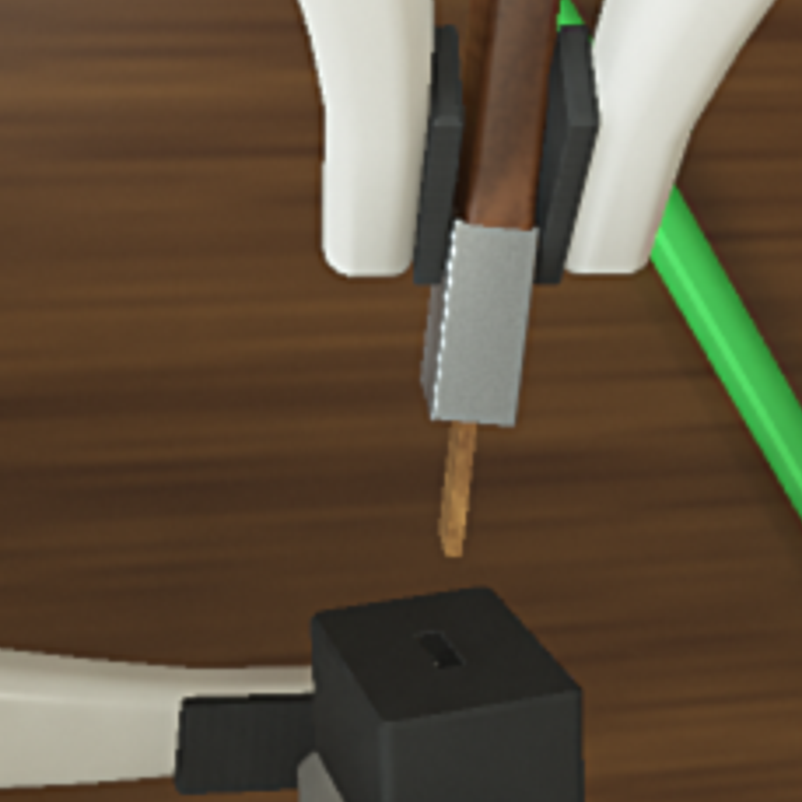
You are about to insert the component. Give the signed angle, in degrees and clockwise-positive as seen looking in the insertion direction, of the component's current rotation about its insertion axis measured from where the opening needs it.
+15°
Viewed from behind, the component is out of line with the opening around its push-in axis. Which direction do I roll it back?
Counterclockwise
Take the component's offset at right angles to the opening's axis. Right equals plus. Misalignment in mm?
1 mm
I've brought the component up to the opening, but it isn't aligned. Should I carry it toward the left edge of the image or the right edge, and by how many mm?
The left edge, 1 mm
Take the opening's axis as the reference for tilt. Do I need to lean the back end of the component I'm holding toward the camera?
Yes.
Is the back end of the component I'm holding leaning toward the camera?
No.
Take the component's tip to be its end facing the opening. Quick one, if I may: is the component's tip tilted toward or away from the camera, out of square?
Toward
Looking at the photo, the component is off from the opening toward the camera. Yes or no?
Yes
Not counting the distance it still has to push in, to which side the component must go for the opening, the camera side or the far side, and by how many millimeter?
To the far side, 4 mm.
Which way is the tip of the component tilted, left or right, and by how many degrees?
Left, 8 degrees
